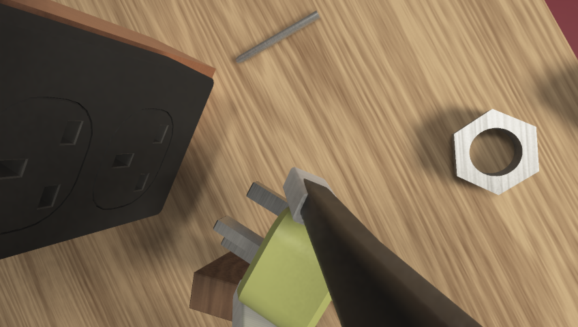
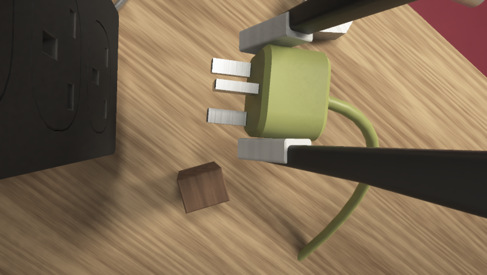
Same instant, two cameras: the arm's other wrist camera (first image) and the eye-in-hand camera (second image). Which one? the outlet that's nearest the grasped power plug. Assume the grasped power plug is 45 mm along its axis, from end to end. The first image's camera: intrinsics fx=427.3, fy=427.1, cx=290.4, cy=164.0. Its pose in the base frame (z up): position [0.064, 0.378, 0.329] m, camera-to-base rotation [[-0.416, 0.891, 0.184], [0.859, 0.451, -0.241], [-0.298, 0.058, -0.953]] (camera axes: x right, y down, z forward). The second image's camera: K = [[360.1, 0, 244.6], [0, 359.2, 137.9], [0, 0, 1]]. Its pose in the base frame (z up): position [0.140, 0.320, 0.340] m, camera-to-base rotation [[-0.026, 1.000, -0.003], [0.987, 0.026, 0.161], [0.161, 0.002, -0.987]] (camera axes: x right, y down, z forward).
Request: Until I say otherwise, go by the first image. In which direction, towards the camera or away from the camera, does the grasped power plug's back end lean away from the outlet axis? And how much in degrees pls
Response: Away, 4 degrees

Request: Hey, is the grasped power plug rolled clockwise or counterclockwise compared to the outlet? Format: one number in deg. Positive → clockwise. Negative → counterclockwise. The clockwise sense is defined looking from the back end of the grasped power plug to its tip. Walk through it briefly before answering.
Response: Across its tip, its midline runs from [211, 249] to [245, 184]
Matched to the outlet, that would run from [211, 249] to [245, 184]
So it's rolled about 0°
Answer: 0

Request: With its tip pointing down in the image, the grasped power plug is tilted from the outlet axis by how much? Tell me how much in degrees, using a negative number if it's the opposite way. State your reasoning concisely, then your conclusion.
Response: Tip at [228, 217]
30 mm back along its center line: [298, 262]
If it were straight, that would be at [299, 259]
The difference has a component of 3.5 px down in the image
At about 2.93 px/mm, that's 3.5 / 2.93 = 1.2 mm
Its back end leans asin(1.2 / 30) = 2° that way, so its tip points up in the image
Answer: -2

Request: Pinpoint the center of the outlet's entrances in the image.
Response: [136, 159]

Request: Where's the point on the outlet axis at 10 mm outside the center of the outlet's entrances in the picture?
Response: [156, 171]

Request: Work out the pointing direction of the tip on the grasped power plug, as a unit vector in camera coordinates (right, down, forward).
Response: [-0.85, -0.50, 0.19]

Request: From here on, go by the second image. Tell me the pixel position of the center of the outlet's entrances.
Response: [100, 79]

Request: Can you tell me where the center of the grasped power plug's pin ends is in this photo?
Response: [211, 87]

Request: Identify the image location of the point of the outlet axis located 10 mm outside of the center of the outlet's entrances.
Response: [126, 80]

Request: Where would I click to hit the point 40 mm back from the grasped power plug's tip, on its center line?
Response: [302, 98]

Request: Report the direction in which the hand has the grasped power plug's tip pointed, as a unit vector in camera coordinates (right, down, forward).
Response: [-0.97, -0.09, -0.21]

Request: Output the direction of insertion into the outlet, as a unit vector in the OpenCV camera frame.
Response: [-0.99, -0.03, -0.16]

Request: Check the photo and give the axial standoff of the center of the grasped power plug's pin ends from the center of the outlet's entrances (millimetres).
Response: 43.9 mm

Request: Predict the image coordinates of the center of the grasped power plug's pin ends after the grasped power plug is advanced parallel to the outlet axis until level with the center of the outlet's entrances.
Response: [100, 82]

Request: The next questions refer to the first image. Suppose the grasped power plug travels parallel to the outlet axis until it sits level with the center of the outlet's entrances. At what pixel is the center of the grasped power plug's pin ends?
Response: [134, 162]
